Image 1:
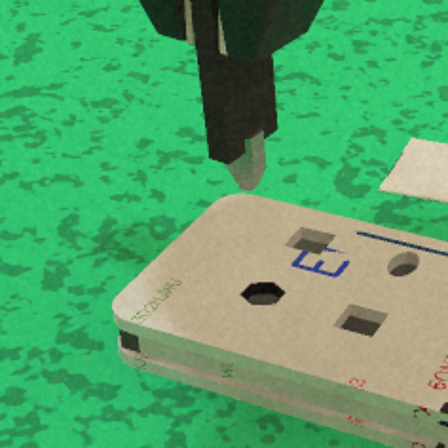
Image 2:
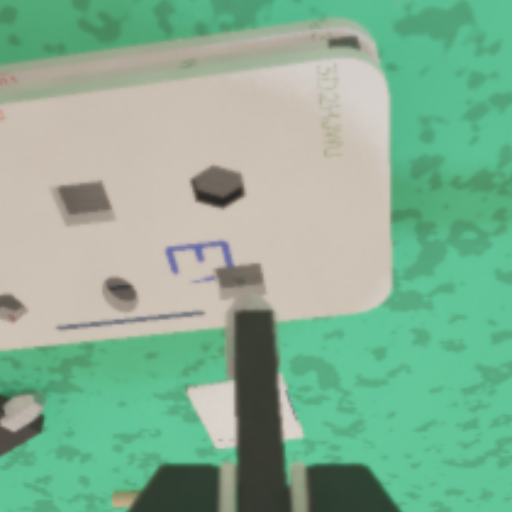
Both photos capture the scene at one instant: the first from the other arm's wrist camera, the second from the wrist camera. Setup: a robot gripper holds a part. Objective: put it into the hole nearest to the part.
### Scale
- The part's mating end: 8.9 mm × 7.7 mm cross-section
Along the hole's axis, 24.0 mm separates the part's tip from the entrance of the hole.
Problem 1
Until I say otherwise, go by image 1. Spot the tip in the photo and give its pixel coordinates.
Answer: [248, 185]

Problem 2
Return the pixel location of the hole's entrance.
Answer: [263, 293]

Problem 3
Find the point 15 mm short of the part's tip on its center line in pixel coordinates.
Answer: [241, 120]

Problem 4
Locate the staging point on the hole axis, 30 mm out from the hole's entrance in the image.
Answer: [257, 172]

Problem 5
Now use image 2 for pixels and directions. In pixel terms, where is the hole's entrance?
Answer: [218, 187]

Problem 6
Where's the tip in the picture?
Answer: [249, 301]

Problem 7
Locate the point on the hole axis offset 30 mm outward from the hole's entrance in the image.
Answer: [215, 318]

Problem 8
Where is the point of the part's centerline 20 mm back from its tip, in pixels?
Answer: [255, 409]

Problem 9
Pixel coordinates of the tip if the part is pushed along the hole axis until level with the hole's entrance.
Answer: [247, 200]

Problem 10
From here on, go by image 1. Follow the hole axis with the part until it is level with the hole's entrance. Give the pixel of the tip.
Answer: [252, 280]

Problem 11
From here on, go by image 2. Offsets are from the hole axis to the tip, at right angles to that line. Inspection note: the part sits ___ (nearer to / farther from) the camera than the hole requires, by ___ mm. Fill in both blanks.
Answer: Farther from, 3 mm

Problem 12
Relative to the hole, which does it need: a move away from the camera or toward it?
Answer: toward

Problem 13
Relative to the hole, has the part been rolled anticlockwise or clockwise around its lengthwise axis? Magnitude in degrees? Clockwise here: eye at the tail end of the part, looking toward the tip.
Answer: 9° clockwise

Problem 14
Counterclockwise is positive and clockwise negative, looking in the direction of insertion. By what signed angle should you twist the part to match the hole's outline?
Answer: +9°

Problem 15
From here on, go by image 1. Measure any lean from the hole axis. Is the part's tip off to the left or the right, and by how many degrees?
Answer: The right, 2°

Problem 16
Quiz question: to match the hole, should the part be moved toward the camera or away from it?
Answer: Toward it

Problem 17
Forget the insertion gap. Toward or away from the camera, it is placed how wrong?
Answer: Too far away from the camera
